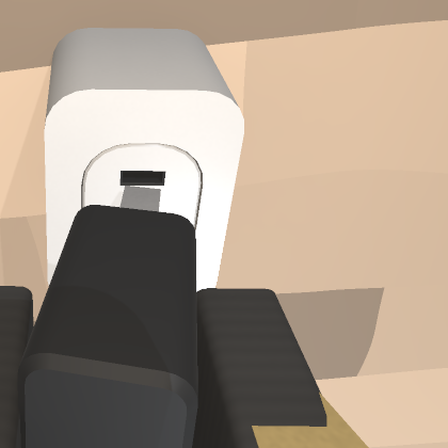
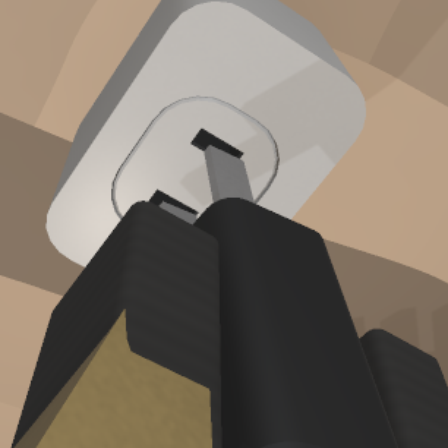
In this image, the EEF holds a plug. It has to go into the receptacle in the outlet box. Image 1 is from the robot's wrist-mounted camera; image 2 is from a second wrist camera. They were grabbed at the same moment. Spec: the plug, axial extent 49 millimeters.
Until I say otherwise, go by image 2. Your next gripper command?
Tilt the plug's tail end 4° left and 12° toward the camera, pivoting on its tip. Shift the plug 1 mm left and 1 mm away from the camera. Then guide it straight in.
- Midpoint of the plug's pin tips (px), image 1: (140, 220)
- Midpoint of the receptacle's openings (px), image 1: (140, 206)
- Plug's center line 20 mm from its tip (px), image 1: (129, 290)
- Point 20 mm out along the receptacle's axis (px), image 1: (152, 286)
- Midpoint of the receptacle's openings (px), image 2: (194, 178)
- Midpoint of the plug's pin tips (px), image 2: (199, 183)
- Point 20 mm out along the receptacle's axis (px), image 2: (197, 254)
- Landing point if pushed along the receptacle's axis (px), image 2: (199, 174)
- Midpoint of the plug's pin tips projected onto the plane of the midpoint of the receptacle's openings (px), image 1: (138, 211)
